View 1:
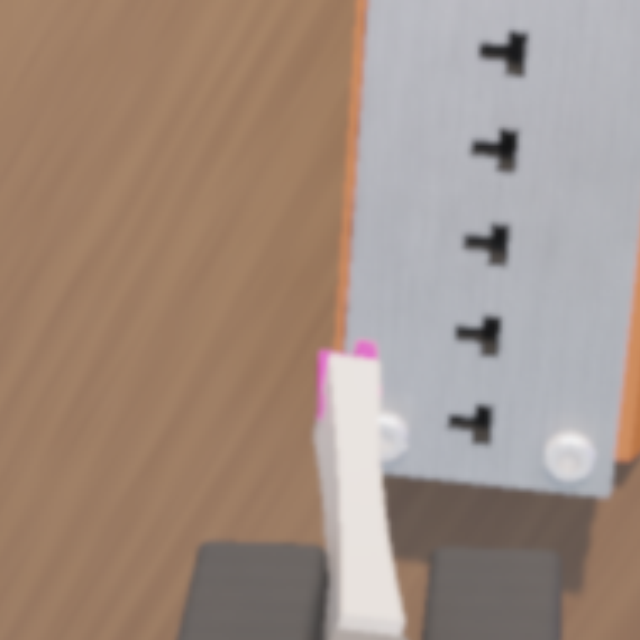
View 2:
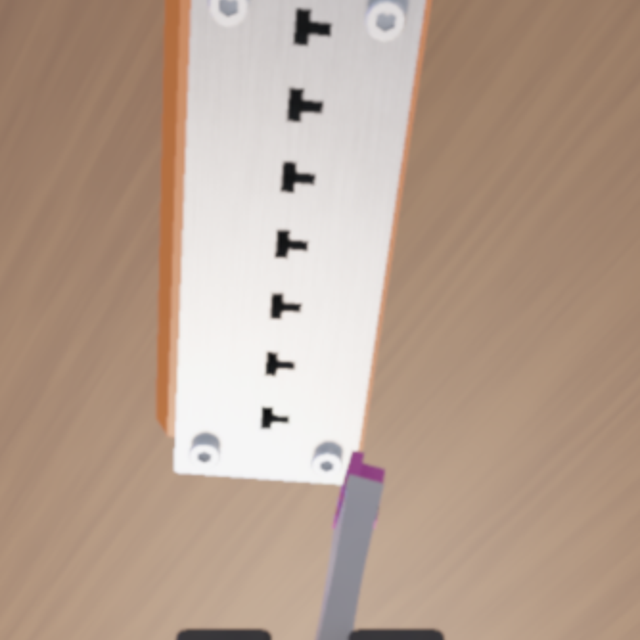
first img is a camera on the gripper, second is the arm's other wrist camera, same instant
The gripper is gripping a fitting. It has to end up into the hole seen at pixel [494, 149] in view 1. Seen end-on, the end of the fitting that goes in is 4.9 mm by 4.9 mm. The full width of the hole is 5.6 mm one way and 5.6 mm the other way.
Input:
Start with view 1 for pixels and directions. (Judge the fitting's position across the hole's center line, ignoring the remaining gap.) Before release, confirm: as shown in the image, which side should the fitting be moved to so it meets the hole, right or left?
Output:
Right
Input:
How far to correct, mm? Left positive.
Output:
-10 mm
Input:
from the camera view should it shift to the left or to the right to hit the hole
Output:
to the right
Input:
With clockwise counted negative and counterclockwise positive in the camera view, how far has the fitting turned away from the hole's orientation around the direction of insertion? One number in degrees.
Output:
-7°
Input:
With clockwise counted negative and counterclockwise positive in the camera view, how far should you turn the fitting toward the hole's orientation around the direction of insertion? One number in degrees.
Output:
+7°
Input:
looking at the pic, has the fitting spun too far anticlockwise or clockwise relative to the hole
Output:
clockwise
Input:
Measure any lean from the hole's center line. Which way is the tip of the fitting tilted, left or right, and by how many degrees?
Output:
Left, 9 degrees
